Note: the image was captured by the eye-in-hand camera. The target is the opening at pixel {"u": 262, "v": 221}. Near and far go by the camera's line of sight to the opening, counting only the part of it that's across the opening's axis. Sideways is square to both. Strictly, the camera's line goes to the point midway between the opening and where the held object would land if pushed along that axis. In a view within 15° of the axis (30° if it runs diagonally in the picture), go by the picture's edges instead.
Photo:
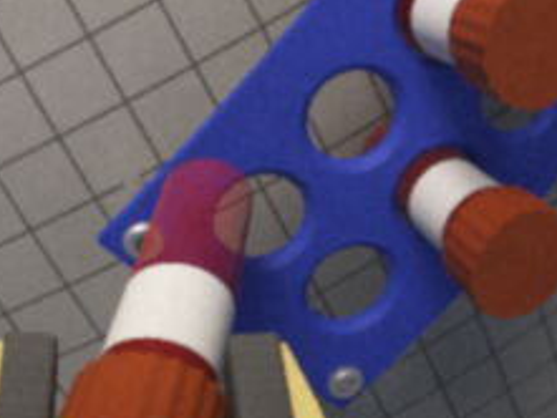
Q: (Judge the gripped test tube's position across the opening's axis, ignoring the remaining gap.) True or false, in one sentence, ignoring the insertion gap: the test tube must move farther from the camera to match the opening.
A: True, it must move farther from the camera.

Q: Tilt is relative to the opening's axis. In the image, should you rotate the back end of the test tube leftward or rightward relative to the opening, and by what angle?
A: Rightward, 20°

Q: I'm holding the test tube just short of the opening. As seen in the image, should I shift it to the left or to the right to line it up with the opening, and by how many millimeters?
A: To the right, 6.0 mm

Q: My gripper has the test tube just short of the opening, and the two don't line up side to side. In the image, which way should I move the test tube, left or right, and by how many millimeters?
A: Right, 6.0 mm

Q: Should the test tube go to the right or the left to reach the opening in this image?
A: The right

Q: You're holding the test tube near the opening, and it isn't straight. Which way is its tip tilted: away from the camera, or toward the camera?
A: toward
